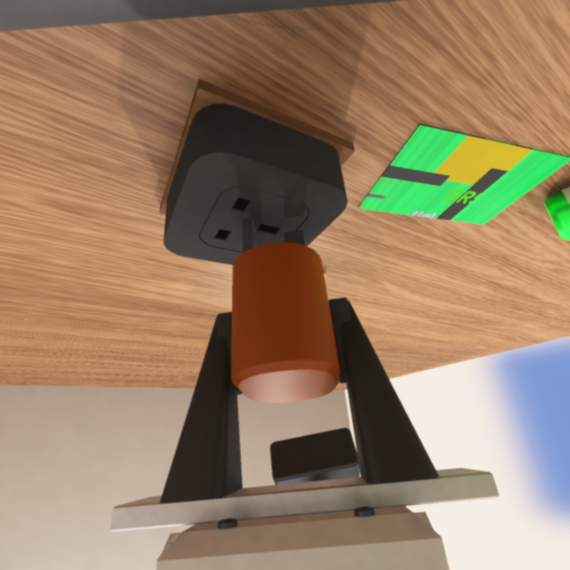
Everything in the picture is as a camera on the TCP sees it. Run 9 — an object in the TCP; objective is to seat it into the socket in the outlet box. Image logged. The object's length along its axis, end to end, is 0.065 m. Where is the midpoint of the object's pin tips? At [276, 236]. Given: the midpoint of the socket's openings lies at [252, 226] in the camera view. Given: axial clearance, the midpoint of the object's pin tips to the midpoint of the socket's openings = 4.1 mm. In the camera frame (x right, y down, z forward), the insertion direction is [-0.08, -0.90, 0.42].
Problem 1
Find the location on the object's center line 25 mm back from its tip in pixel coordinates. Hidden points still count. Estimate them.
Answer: [280, 285]
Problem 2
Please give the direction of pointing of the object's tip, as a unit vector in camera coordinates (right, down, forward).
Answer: [-0.08, -0.85, 0.53]
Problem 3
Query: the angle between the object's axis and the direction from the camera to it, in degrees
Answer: 50
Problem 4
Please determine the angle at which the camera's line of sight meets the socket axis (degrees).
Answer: 55
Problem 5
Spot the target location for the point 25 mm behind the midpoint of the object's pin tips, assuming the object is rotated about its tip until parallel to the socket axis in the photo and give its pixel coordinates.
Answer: [280, 289]
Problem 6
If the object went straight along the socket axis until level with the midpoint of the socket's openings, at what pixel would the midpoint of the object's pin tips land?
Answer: [275, 228]
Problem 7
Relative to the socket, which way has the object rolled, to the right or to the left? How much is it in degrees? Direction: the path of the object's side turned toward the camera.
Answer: 35° left
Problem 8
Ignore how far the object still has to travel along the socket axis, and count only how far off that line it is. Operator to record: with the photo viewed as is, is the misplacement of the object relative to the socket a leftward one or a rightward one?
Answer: Rightward
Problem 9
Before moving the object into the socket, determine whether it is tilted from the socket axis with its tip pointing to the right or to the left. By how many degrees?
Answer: 0°
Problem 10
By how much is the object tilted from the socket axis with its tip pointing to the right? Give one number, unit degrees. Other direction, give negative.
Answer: 0
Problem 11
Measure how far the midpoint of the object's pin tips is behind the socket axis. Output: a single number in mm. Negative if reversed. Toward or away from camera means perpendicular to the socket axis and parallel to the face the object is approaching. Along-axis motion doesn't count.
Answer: 2.4
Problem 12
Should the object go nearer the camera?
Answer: Yes
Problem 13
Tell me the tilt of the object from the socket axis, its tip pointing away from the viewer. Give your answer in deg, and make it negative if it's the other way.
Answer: 7
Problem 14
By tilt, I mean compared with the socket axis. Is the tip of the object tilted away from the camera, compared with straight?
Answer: Yes
